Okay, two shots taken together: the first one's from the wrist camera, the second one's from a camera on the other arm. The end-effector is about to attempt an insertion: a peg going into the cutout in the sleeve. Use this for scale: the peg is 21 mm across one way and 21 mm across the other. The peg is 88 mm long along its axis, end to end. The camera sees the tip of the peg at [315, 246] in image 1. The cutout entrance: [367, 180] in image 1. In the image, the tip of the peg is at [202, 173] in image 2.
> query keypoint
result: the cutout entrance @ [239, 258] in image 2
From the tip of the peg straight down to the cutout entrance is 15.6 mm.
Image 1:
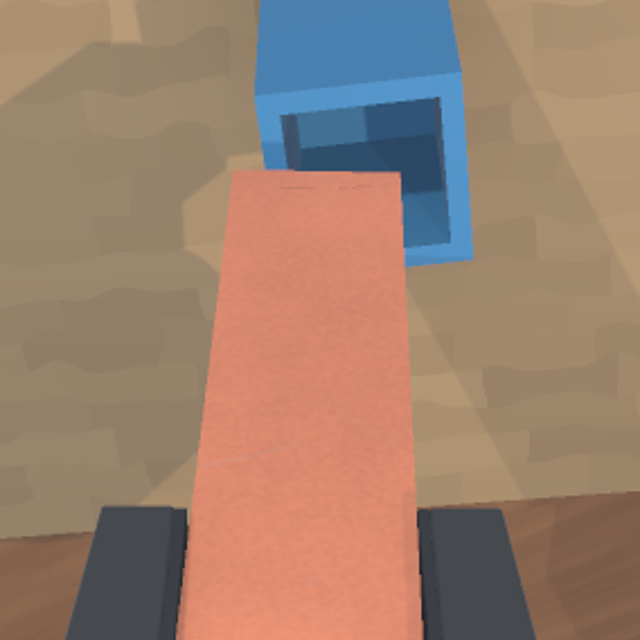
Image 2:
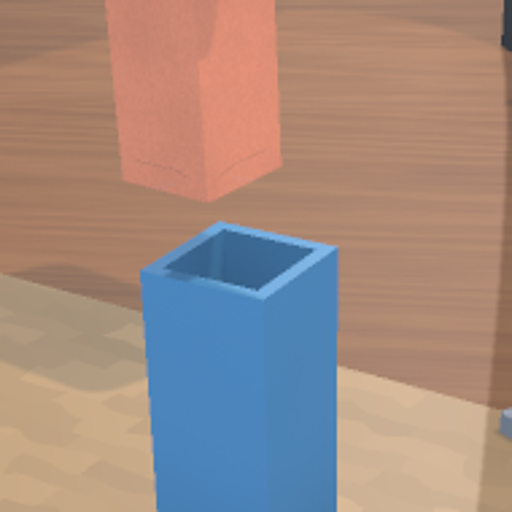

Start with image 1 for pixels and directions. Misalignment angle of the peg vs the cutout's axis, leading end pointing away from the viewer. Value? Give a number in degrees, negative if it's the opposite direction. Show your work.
Leading end at [315, 246]
50 mm back along its center line: [307, 476]
If it were straight, that would be at [317, 471]
The difference has a component of 5.3 px away from the viewer
At about 7.68 px/mm, that's 5.3 / 7.68 = 0.7 mm
Its back end leans asin(0.7 / 50) = 1° that way, so its leading end points toward the viewer
=> -1
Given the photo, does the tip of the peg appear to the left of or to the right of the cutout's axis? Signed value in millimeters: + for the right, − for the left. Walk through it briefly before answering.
Leading end at [315, 246], cutout at [367, 180]
Gap along the axis ≈ 15.6 mm
Pushed straight in, it lands at [315, 192]
Its miss has a component of 52.7 px to the left
Scale that way ≈ 7.31 px/mm
Offset = 52.7 / 7.31 = 7.2 mm
=> -7.2
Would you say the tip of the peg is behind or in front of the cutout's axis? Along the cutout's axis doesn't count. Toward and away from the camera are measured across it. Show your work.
Image 1: leading end at [315, 246], cutout at [367, 180]
Image 2: leading end at [202, 173], cutout at [239, 258]
Let g be the gap along the axis, d the offset away from image 1's camera, and s the offset to the right in image 1
s ≈ -7.2 mm
In image 1 it looks 7.7 mm out along the axis: 0.43 g + 0.9 d + 0.03 s = 7.7
In image 2 it looks 15.7 mm out along the axis: 0.92 g - 0.31 d - 0.24 s = 15.7
Solving: g = 15.6 mm, d = 1.3 mm
=> Behind
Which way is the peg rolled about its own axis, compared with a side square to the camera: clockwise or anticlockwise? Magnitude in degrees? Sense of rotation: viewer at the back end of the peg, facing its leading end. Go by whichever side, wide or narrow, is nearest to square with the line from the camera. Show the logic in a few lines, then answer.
Across its leading end, its midline runs from [235, 244] to [396, 248]
Square to the camera, that would run from [235, 243] to [396, 249]
So it's rolled about 1° anticlockwise
=> Anticlockwise, 1°
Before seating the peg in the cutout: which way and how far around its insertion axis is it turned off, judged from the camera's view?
clockwise 7°
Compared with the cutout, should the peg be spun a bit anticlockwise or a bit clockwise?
anticlockwise
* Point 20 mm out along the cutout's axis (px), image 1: [372, 251]
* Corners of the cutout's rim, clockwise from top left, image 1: [279, 115], [440, 96], [451, 242], [300, 259]
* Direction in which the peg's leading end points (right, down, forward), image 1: [0.01, -0.66, 0.75]
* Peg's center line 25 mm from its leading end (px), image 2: [192, 35]
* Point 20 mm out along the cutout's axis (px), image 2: [236, 155]
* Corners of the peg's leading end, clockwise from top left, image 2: [123, 180], [197, 146], [281, 166], [207, 202]
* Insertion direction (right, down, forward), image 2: [0.03, 0.80, 0.60]
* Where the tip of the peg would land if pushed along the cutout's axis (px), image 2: [205, 252]
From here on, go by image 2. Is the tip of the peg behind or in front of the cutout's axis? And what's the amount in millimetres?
Behind, 3.4 mm
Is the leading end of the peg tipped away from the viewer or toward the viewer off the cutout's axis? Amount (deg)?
0°
